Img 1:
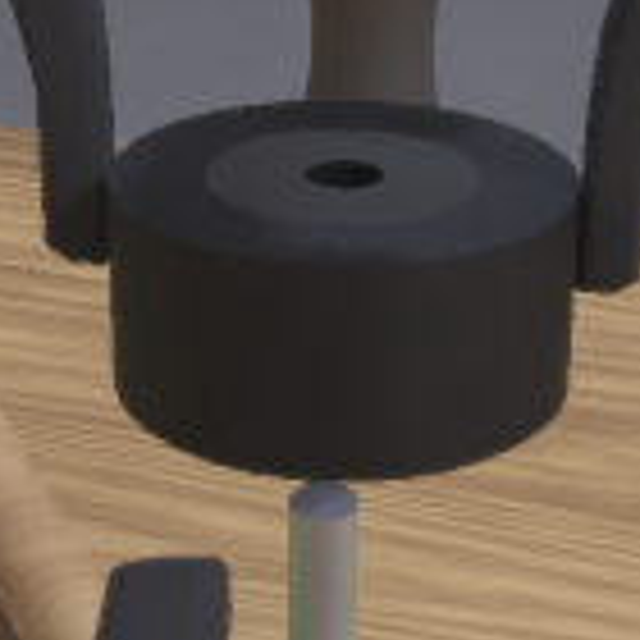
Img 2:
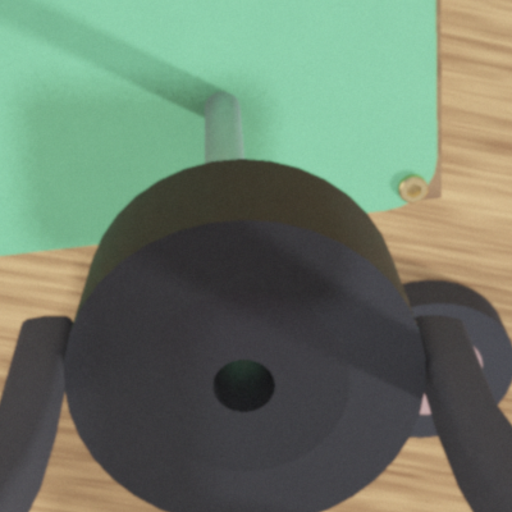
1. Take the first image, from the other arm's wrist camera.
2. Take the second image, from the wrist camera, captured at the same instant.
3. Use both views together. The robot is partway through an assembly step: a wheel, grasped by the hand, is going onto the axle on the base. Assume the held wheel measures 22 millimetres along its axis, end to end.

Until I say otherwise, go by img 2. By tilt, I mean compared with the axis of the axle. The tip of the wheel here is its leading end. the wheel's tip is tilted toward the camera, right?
no
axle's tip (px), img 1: [324, 501]
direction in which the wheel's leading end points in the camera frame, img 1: [-0.03, 0.90, 0.44]
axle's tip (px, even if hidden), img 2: [228, 246]

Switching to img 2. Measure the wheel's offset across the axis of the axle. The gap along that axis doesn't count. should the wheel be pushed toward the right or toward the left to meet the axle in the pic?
toward the left

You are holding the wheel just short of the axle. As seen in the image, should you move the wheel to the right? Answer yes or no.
No
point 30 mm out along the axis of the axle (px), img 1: [329, 243]
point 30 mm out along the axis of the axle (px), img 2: [233, 364]

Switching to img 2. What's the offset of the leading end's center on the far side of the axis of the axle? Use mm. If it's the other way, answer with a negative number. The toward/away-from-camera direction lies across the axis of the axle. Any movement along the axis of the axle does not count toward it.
0.7
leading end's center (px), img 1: [342, 380]
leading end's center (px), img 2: [241, 303]
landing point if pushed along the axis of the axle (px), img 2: [238, 249]
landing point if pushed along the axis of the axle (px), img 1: [339, 505]
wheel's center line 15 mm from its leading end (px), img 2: [243, 358]
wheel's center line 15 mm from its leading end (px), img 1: [343, 239]
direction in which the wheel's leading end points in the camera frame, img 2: [0.02, -0.43, 0.90]

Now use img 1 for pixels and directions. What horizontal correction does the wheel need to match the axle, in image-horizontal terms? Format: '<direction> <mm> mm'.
left 1.6 mm

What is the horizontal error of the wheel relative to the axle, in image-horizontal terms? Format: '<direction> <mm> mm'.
right 1.6 mm
